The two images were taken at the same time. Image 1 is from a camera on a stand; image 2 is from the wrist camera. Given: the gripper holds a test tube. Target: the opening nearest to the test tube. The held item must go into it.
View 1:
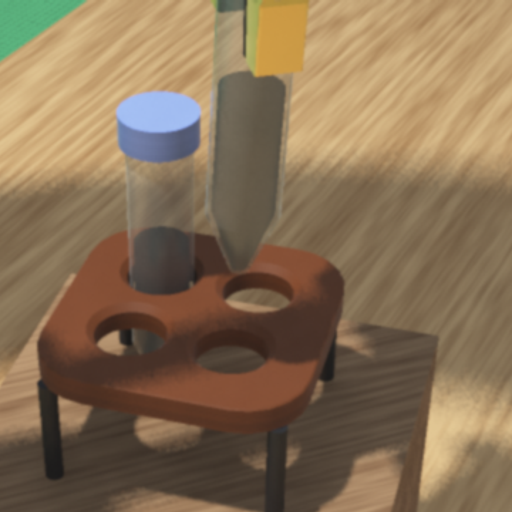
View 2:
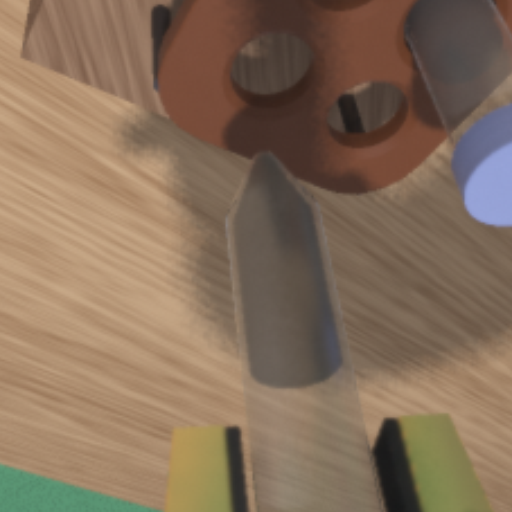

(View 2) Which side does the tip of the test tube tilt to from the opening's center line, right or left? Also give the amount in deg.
right, 1 degree

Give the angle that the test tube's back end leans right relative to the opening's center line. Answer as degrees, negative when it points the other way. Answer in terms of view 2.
-1

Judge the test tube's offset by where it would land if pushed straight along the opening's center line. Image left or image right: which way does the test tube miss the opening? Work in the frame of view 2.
Image left

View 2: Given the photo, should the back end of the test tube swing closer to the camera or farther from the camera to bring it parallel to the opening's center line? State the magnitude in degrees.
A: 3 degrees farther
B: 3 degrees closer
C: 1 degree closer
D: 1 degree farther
B

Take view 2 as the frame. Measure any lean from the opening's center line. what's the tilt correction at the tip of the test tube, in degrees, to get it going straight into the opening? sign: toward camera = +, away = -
-3°
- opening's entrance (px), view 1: (231, 345)
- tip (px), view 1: (238, 269)
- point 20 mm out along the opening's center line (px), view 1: (232, 280)
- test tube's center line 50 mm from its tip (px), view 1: (252, 77)
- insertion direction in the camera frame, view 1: [0.01, 0.78, 0.62]
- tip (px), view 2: (263, 159)
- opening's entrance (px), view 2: (274, 77)
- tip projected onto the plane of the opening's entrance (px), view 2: (249, 79)
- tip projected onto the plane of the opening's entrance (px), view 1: (237, 358)
